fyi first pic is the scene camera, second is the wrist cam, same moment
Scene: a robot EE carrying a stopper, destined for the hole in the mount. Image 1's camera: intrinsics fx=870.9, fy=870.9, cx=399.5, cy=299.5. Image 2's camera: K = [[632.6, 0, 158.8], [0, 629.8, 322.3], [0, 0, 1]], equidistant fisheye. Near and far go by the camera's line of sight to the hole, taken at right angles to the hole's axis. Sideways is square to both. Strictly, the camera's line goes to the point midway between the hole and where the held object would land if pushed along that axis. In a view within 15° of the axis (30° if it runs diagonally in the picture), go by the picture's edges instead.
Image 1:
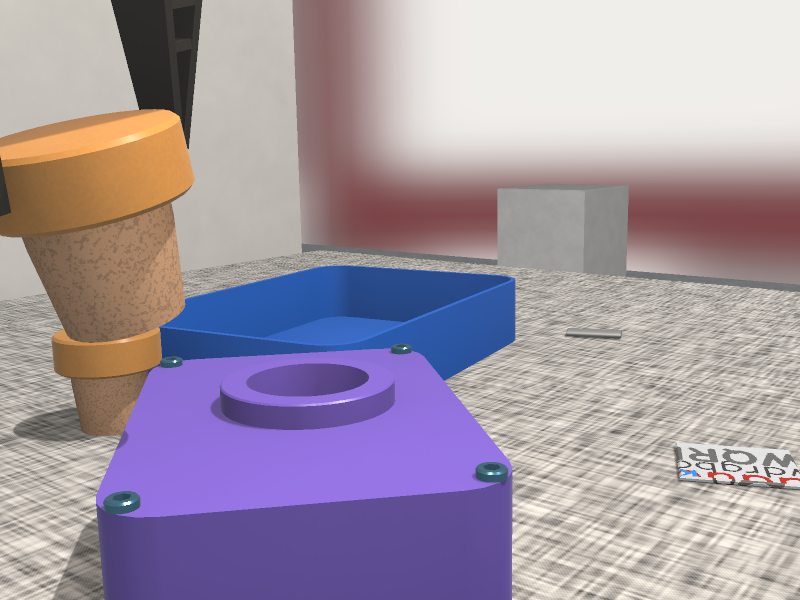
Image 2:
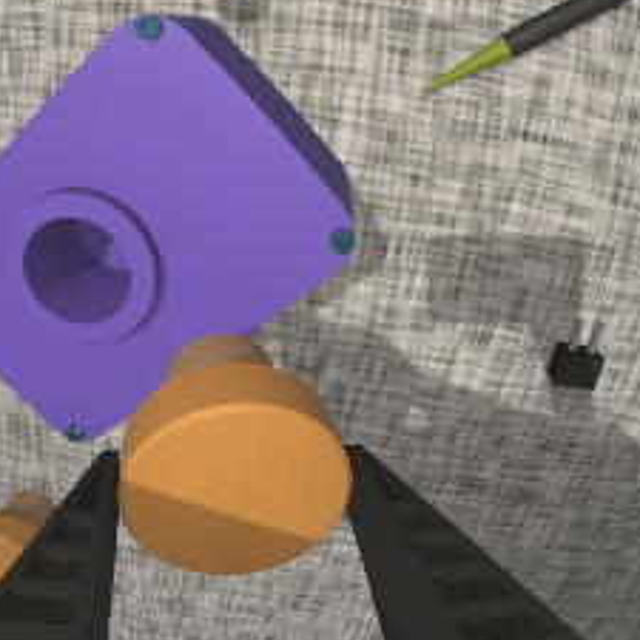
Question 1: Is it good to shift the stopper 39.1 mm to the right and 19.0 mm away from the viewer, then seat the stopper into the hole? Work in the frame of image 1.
No. Swing the stopper's rear end 10° to the right and 10° away from the viewer, pivoting on its leading end. Then make that move, and guide it straight in.
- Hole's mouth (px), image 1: [307, 378]
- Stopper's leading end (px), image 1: [126, 316]
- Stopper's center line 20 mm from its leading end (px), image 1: [100, 225]
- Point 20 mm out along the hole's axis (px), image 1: [304, 297]
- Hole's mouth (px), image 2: [75, 272]
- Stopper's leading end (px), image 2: [220, 382]
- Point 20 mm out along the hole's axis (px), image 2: [43, 306]
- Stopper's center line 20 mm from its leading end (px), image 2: [228, 437]
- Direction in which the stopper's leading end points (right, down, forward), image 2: [0.01, -0.45, 0.89]
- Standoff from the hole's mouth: 21.5 mm
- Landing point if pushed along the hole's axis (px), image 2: [234, 336]
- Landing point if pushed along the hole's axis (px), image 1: [134, 415]

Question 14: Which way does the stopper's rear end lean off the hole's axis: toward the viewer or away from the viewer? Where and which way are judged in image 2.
Toward

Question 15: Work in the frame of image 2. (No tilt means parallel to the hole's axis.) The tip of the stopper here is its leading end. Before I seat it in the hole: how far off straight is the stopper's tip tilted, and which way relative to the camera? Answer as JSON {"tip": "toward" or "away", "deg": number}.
{"tip": "away", "deg": 8}
